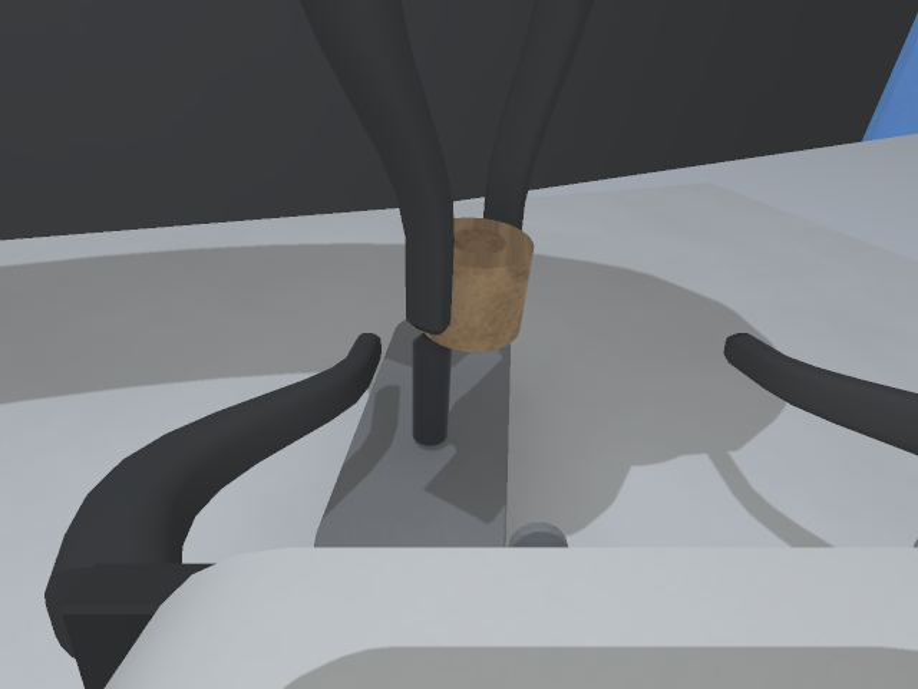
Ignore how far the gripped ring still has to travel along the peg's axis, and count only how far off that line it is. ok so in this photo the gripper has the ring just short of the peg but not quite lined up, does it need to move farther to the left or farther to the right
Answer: farther to the left

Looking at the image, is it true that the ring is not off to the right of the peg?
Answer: No

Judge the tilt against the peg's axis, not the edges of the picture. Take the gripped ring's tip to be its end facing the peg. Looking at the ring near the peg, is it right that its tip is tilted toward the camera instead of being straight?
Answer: No

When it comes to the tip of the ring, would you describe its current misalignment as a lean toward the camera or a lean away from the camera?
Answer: Away

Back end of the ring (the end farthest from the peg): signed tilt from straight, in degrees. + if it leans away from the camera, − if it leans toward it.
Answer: -4°

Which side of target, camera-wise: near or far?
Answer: Far.

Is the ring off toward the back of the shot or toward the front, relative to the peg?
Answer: Toward the back
